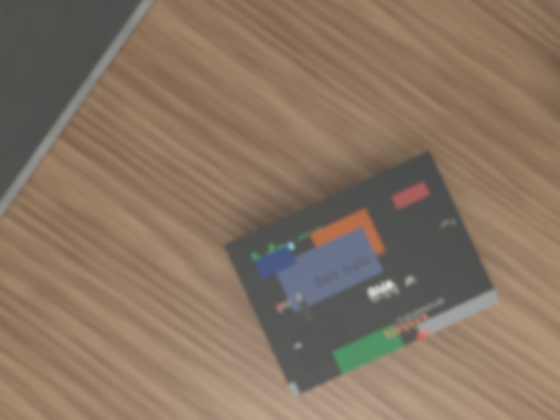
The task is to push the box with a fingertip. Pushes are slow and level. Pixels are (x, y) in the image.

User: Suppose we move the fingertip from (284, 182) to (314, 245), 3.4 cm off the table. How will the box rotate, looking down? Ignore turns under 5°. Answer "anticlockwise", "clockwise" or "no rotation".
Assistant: anticlockwise

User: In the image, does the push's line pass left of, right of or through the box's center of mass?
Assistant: Left of it

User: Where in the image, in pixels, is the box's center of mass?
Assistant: (358, 275)

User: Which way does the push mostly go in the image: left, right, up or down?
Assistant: down
